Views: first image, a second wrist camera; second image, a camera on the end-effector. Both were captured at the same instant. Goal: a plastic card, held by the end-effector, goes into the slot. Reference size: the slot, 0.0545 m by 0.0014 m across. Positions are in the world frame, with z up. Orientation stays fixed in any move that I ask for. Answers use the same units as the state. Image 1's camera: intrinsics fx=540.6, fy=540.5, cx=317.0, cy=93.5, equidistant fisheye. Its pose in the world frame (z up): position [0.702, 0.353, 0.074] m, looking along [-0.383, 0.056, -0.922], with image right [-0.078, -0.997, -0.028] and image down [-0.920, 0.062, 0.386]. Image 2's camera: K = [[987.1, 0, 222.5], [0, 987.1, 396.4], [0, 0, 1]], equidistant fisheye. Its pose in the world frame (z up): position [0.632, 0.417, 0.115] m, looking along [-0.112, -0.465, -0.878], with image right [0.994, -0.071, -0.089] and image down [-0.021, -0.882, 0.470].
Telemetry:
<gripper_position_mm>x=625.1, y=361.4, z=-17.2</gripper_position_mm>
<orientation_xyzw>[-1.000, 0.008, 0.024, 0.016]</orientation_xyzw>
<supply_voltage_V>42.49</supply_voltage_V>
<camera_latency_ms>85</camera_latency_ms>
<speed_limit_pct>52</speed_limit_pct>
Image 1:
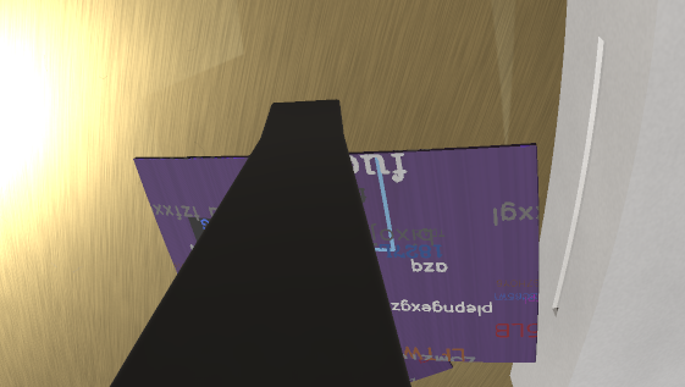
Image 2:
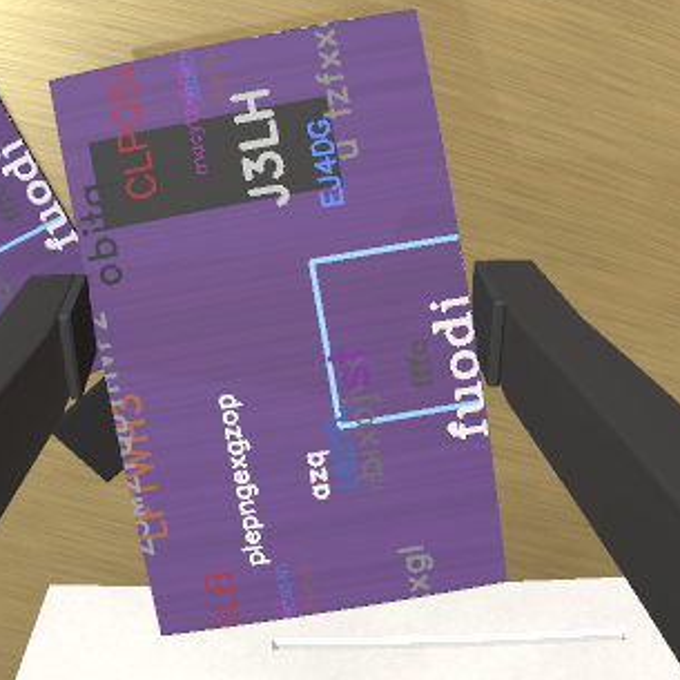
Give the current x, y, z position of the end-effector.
x=625.1, y=361.4, z=-17.2
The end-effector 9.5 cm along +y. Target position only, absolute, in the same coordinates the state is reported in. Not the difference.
x=625.1, y=456.4, z=-17.2
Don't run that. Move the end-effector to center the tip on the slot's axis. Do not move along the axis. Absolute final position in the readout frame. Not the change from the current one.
x=643.6, y=361.4, z=-13.8
